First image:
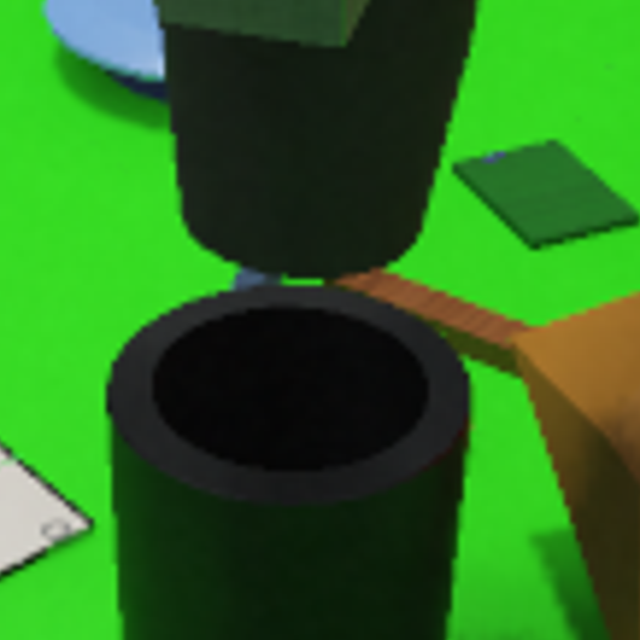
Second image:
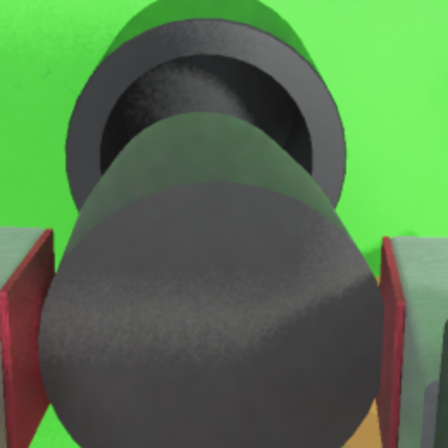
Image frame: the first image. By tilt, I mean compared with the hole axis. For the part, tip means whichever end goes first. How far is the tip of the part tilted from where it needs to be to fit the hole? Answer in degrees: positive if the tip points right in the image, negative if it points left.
-2°

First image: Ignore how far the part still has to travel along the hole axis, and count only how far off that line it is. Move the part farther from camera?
Yes

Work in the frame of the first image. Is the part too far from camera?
No

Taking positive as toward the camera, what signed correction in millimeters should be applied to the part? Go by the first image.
-1 mm

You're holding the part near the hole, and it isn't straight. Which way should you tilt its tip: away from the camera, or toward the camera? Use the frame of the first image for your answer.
away

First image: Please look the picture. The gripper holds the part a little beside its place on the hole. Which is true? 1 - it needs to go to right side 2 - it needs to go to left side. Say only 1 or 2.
2

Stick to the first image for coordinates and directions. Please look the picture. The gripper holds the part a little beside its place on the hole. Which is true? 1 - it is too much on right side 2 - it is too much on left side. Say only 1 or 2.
1

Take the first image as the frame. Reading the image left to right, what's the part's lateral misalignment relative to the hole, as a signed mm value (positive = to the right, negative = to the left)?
+1 mm
